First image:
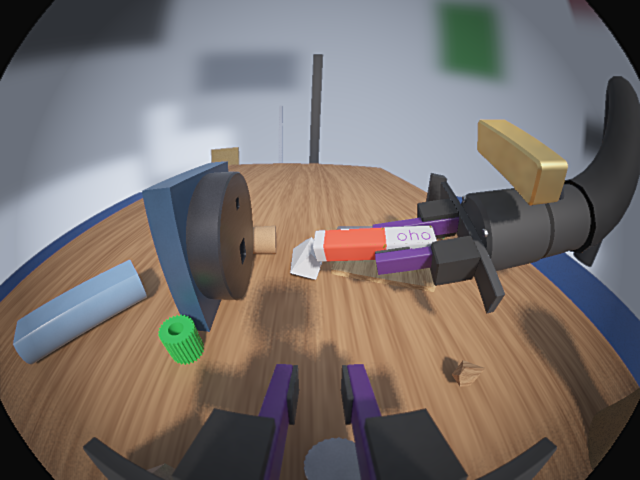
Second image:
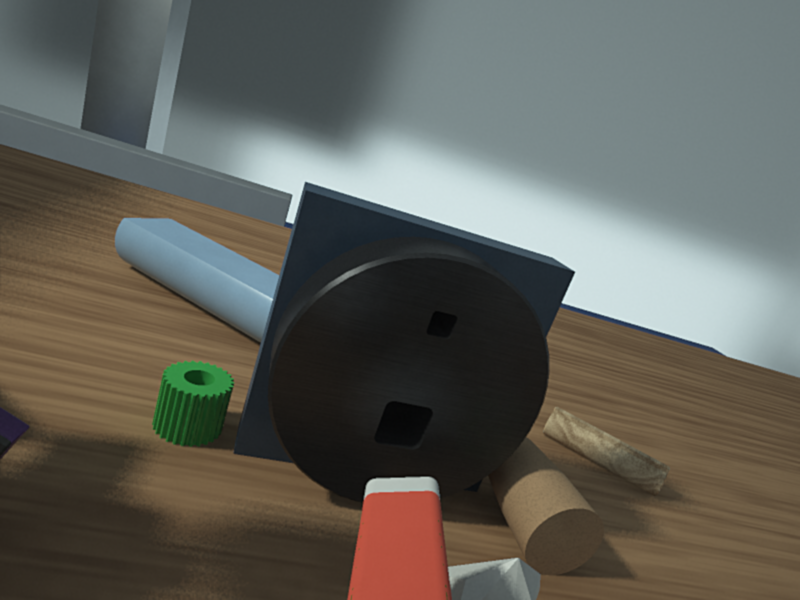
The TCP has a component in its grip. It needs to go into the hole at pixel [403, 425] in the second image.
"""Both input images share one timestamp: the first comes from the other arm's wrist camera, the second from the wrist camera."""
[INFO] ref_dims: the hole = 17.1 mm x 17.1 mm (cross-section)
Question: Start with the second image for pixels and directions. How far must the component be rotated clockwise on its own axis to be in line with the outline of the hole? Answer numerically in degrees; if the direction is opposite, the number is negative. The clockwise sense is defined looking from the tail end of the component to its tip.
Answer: +20
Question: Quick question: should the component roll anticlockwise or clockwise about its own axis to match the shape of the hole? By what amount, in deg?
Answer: clockwise, 20°
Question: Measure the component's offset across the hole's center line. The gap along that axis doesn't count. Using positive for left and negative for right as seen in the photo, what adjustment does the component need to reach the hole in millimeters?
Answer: -6.6 mm
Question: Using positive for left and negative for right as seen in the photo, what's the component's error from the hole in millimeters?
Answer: +6.6 mm
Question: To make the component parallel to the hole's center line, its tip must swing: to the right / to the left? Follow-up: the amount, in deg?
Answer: left, 7°
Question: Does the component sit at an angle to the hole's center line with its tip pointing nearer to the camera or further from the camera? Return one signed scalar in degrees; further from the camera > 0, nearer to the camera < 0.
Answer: +16
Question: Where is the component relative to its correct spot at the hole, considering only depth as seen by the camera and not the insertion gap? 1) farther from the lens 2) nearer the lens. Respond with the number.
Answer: 2
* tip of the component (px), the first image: (316, 246)
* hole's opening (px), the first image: (243, 250)
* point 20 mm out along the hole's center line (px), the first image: (268, 250)
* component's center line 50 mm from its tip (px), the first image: (391, 243)
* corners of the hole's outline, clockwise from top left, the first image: (244, 236), (246, 254), (242, 266), (239, 246)
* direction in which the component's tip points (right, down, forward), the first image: [-0.98, 0.04, 0.21]
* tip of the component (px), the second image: (403, 511)
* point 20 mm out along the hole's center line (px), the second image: (415, 463)
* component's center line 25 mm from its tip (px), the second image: (401, 585)
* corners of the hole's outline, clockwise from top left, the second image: (387, 399), (435, 408), (418, 450), (372, 442)
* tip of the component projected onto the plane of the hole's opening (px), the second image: (371, 386)
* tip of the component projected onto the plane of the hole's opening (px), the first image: (236, 246)
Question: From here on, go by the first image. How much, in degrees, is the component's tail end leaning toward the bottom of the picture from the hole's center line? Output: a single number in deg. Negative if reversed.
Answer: -1
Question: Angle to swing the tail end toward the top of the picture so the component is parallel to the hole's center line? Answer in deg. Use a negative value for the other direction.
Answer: -1
